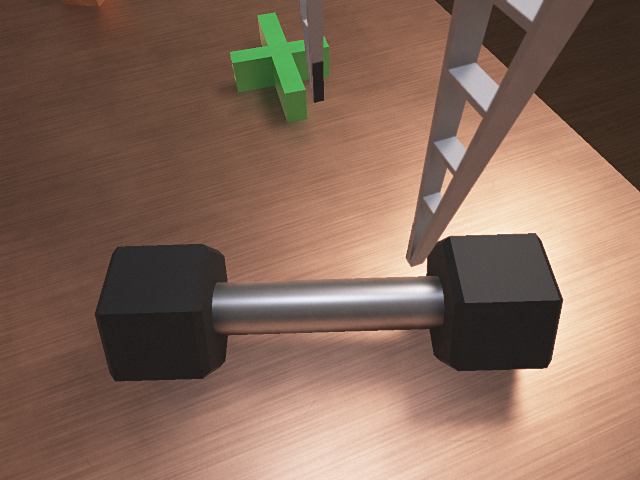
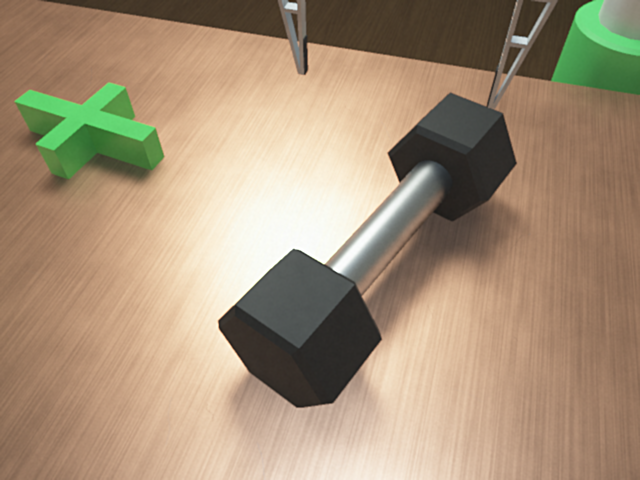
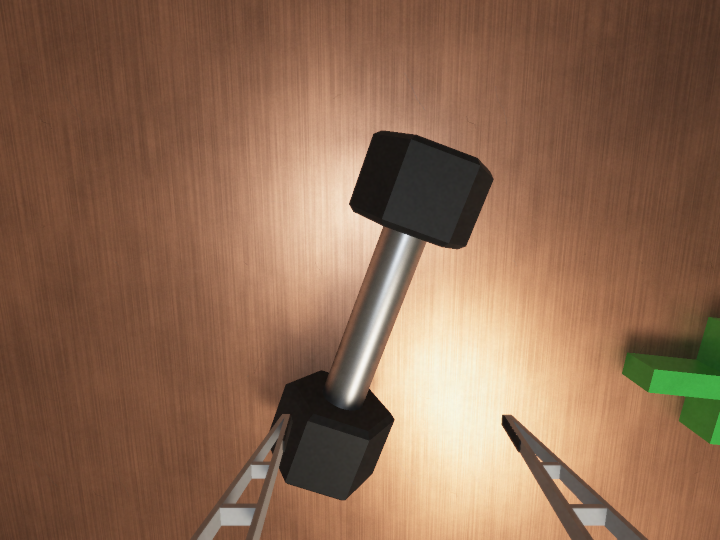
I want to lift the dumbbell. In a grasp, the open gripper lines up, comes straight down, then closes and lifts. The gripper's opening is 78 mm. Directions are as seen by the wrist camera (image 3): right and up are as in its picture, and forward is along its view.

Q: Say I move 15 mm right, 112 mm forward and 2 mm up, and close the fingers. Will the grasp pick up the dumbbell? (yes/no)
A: no

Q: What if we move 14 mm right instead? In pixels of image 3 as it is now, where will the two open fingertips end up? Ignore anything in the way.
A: [329, 418] and [538, 419]

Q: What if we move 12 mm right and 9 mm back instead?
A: [323, 427] and [544, 428]

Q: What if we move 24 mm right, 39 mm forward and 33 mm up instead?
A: [358, 319] and [525, 319]
